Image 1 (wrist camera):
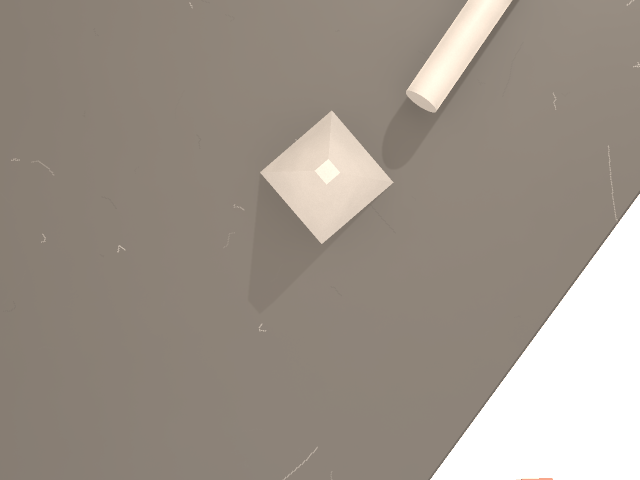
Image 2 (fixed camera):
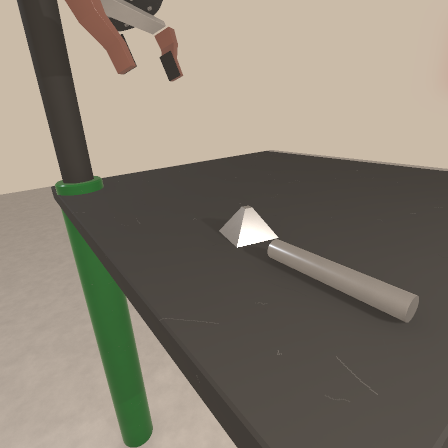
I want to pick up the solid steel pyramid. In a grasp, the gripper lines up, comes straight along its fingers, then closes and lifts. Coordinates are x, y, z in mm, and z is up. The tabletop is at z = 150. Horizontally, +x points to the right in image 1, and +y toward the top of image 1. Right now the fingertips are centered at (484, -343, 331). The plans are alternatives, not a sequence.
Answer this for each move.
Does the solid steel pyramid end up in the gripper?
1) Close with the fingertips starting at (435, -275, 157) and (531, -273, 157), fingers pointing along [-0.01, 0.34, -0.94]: No.
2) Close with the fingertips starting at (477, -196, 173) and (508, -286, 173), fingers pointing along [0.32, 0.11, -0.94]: No.
